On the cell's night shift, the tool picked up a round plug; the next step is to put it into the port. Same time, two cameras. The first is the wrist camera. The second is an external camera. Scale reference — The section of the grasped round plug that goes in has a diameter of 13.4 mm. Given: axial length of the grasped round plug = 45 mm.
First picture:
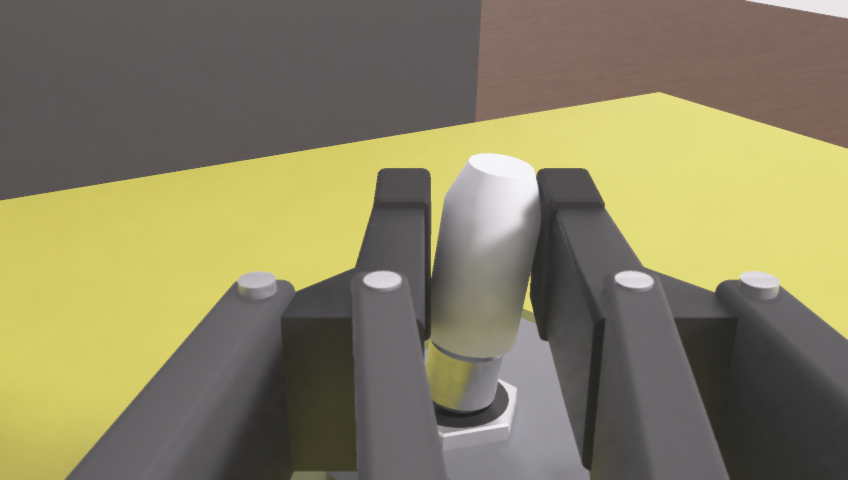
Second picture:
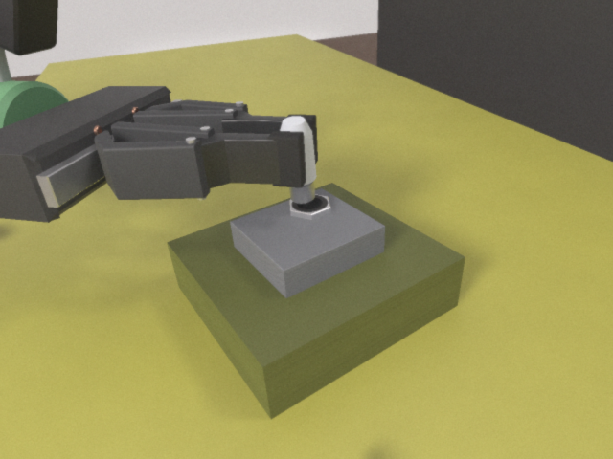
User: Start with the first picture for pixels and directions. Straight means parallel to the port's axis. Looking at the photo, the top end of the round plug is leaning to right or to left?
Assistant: right

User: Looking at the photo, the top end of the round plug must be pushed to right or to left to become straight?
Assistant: left

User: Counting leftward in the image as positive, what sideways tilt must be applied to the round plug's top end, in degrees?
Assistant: 7°

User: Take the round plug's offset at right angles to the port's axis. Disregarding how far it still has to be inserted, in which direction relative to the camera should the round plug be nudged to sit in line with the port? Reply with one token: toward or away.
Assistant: away

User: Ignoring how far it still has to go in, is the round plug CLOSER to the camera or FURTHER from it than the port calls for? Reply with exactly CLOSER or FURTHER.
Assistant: CLOSER
